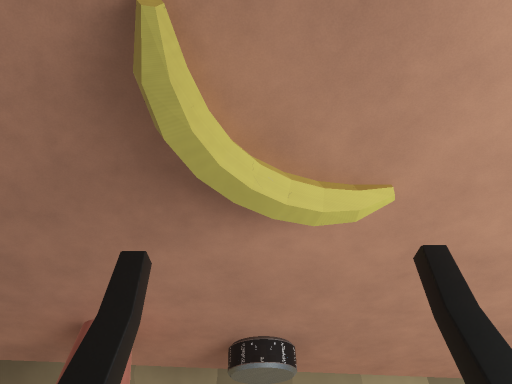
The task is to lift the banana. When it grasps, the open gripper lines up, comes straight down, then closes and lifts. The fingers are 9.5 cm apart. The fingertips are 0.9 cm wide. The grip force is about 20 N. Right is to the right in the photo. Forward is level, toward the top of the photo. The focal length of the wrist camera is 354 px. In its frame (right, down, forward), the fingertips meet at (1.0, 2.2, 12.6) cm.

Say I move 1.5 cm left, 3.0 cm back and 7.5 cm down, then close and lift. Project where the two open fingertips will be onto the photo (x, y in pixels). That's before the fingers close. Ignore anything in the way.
(158, 168) and (328, 165)

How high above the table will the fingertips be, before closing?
0.8 cm

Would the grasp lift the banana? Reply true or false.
true
